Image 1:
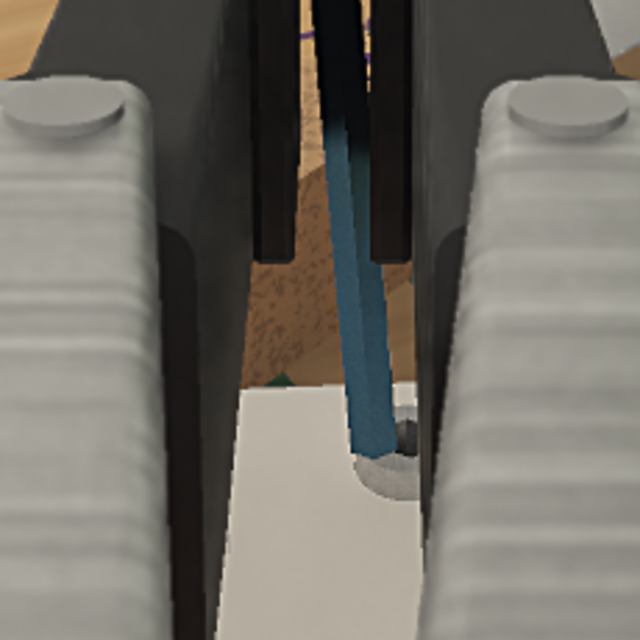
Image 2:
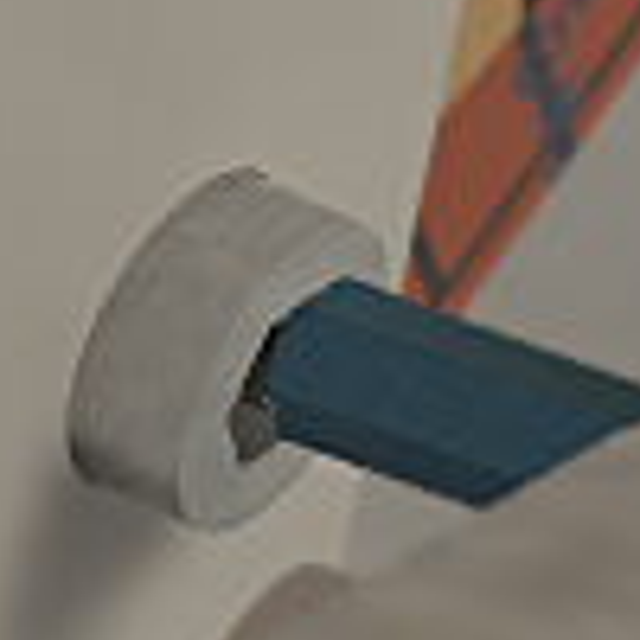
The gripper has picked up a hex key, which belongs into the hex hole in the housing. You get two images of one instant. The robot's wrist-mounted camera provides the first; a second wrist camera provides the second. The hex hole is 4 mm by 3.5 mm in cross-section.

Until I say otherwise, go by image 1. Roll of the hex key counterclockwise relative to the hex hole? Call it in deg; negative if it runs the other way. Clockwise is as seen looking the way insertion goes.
-4

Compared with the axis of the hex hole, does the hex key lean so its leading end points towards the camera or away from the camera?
Towards

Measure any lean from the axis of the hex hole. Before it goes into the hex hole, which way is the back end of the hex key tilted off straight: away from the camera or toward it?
The back end is tilted 2° away from the camera.

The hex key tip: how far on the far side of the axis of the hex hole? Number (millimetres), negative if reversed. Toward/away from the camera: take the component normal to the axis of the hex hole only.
-3

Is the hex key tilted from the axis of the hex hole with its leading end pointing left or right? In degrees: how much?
Right, 5°

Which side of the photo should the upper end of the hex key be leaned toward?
The right.
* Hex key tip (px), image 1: (374, 446)
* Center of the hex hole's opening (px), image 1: (408, 438)
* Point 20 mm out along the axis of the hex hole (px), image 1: (414, 177)
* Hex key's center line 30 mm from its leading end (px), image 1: (338, 27)
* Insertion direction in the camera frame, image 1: [-0.01, 0.89, 0.46]
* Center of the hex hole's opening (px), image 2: (285, 378)
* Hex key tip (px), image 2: (301, 353)
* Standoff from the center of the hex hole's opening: 1 mm
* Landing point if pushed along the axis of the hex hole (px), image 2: (235, 322)
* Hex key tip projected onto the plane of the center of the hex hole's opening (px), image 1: (373, 463)
